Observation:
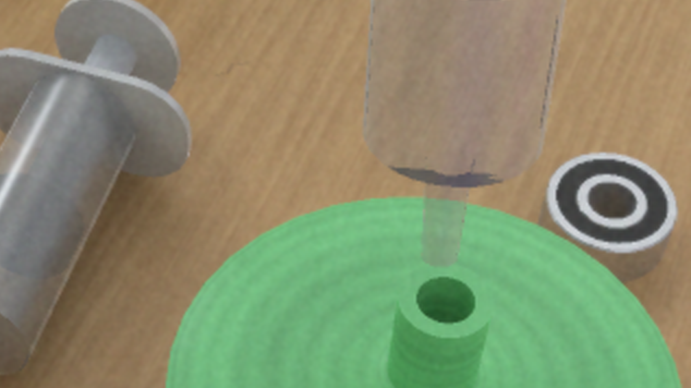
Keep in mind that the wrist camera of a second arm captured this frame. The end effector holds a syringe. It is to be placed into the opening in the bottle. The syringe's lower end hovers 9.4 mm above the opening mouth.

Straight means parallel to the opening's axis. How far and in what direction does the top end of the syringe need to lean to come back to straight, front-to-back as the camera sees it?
11° toward the camera
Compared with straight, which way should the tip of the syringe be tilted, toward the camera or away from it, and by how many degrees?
Away from the camera, 11°
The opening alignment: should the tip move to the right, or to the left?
Right
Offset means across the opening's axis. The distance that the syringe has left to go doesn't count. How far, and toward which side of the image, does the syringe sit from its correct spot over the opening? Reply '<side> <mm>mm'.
left 1.5mm
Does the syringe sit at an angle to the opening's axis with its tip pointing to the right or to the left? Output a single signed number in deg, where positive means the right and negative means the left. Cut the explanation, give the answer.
3
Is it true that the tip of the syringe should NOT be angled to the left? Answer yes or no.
no
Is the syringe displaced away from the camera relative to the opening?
No
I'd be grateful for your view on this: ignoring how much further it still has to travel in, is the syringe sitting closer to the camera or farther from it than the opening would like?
closer
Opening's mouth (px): (445, 300)
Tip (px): (439, 256)
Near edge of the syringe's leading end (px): (436, 267)
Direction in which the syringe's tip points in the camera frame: [-0.04, 0.67, 0.74]
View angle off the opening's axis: 40°
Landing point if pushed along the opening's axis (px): (428, 315)
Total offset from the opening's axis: 3.0 mm
